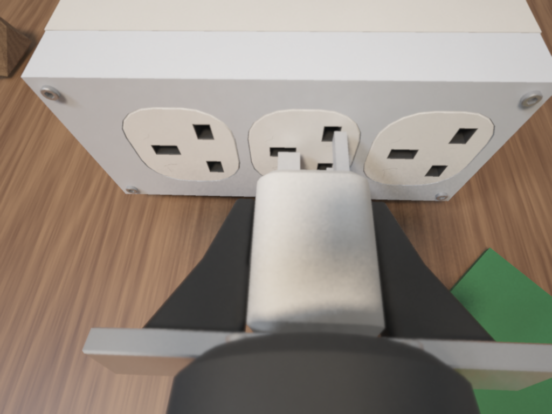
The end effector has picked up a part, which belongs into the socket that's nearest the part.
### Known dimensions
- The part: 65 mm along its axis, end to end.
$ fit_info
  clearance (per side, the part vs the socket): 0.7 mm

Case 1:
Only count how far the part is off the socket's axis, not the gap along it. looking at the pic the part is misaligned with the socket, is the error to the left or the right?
to the right
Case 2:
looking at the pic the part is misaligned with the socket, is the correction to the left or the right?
to the left
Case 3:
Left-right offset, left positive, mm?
-2.4 mm
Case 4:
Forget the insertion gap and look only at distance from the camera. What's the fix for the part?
Move it away from the camera.
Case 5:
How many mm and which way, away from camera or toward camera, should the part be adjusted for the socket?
1.2 mm away from the camera.
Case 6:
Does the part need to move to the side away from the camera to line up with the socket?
Yes
